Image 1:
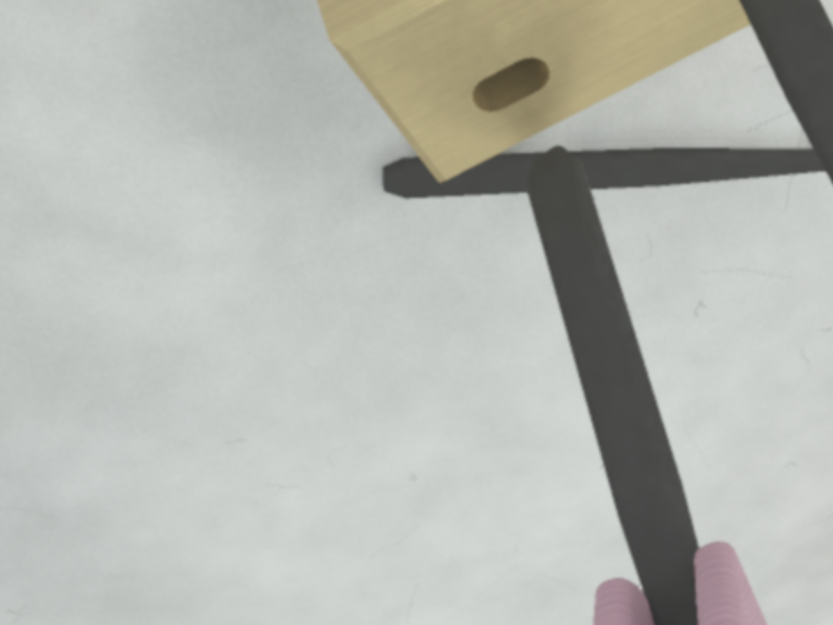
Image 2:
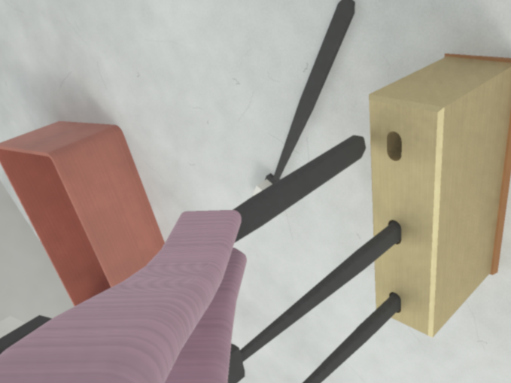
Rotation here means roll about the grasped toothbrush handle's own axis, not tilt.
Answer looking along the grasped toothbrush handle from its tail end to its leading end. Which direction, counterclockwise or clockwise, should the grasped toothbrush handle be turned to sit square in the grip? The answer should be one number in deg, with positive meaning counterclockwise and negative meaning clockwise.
-10

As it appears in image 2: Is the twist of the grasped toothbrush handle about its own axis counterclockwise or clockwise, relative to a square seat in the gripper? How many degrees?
10° counterclockwise

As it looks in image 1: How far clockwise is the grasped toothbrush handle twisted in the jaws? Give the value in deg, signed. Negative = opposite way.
-10

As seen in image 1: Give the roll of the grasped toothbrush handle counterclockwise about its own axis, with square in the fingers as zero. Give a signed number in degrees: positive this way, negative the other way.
10
